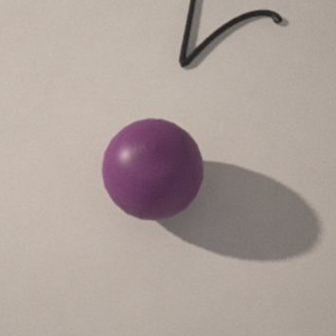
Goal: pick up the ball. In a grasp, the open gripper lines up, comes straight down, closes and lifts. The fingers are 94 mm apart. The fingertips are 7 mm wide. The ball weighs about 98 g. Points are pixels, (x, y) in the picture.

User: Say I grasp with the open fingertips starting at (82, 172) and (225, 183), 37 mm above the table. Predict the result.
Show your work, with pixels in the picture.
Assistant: Way in: clear.
The fingers overlap it by 30 mm from their tips.
Width at the pads: 66 mm
Once gripped, the pads press on it about 15° from head-on.
Weight: about 98 g
Center of mass: (152, 169), 8 mm horizontally from the middle of where it's gripped
The pads can hold that.
Answer: It's held firmly, and lifts cleanly.
